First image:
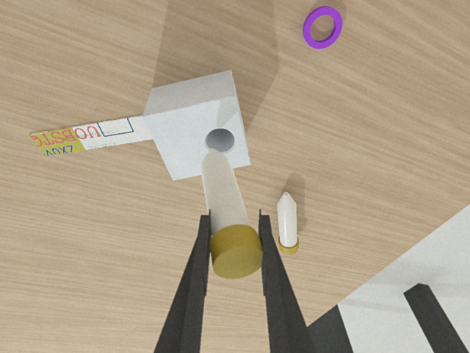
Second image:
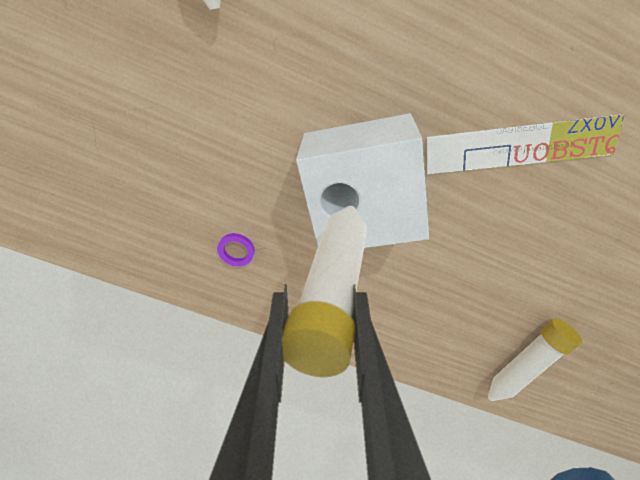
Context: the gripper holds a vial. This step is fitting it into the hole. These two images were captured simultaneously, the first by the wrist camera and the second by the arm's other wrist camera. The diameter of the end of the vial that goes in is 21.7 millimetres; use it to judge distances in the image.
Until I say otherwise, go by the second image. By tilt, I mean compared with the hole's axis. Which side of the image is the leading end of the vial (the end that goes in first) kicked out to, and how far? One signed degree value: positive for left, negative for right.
-7°

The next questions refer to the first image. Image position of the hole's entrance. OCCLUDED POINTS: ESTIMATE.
(220, 141)

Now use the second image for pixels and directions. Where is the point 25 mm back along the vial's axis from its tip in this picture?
(344, 235)

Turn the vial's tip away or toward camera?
away

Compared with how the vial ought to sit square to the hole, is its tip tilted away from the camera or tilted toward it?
Toward it

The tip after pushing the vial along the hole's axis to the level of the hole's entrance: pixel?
(350, 200)

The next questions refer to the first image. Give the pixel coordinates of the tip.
(212, 151)

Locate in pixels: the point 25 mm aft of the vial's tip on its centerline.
(216, 171)

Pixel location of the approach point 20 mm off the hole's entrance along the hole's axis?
(221, 157)

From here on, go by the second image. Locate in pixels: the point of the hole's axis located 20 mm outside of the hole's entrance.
(338, 218)

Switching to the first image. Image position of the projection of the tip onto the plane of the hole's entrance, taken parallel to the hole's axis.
(212, 142)

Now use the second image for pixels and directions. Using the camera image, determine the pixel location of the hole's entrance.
(339, 201)

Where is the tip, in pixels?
(350, 210)

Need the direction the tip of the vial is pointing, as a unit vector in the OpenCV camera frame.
[0.19, -0.57, 0.80]

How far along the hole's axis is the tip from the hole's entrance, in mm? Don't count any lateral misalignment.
11 mm

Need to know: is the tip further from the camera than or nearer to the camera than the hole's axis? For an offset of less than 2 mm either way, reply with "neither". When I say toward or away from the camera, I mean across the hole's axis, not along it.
neither

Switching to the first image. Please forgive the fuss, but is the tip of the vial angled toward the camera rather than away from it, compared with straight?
No

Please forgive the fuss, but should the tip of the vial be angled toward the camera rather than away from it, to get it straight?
Yes

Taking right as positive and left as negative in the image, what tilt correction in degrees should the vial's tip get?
7°

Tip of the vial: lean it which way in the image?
Right
